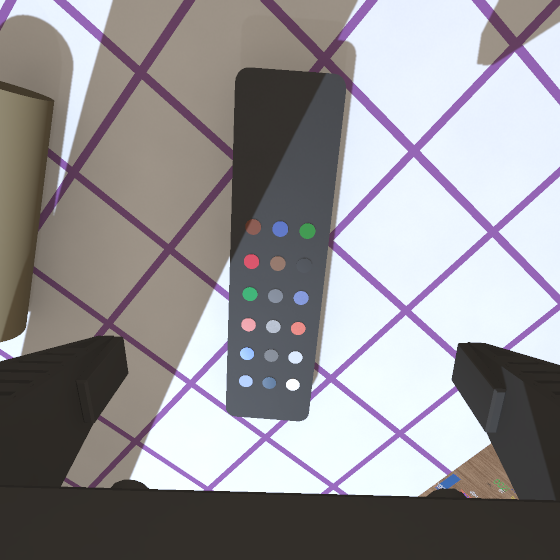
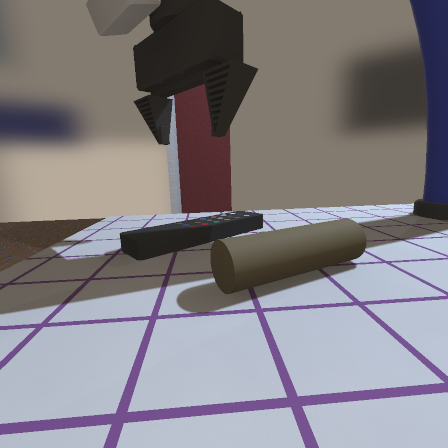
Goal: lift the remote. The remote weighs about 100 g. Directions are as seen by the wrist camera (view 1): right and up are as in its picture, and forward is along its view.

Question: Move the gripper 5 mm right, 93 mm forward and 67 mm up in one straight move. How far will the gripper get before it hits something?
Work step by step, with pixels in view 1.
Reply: Path of the gripper's tip: (288, 358) to (294, 182)
Height above the table: 104 mm to -7 mm
After 107 mm, a finger hits the table at (202, 177).
Answer: About 107 mm
